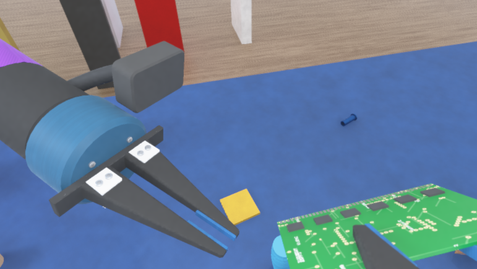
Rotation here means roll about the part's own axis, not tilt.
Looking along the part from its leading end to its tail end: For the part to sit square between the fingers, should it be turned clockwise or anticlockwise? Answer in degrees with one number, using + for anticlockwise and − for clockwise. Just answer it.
13
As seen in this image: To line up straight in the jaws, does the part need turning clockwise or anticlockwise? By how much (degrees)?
Clockwise, 13°
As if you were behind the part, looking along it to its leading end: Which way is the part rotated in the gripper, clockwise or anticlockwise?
Anticlockwise
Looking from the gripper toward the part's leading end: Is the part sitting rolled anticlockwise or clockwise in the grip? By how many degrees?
Anticlockwise, 13°
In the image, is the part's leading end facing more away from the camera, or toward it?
Away
